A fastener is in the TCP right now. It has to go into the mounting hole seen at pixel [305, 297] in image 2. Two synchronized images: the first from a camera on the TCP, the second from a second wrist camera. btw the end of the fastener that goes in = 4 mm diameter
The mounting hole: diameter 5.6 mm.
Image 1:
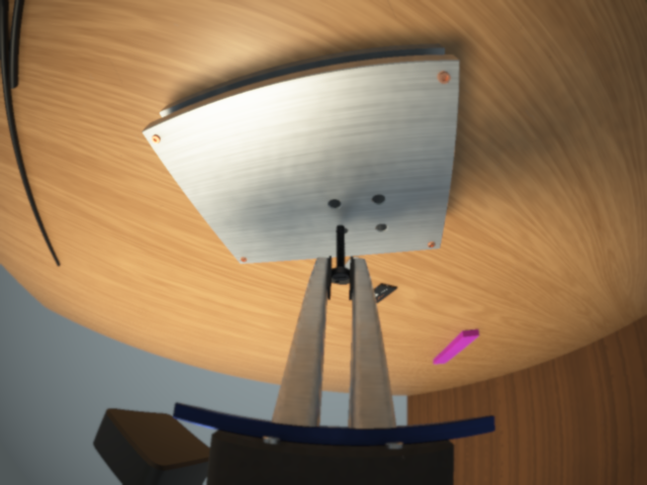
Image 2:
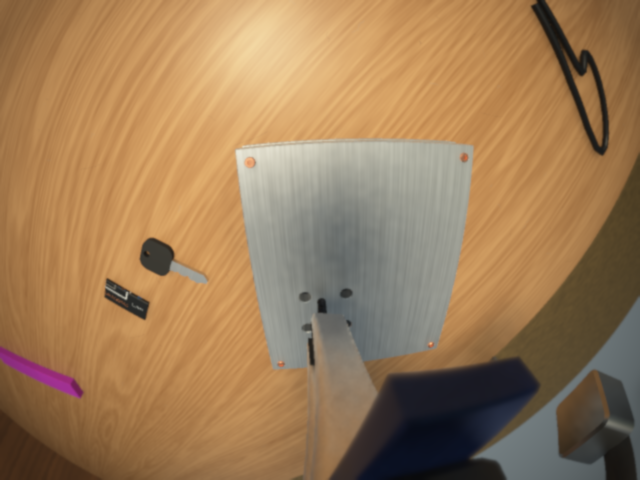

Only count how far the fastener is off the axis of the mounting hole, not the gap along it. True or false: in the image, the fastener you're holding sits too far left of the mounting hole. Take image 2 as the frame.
False
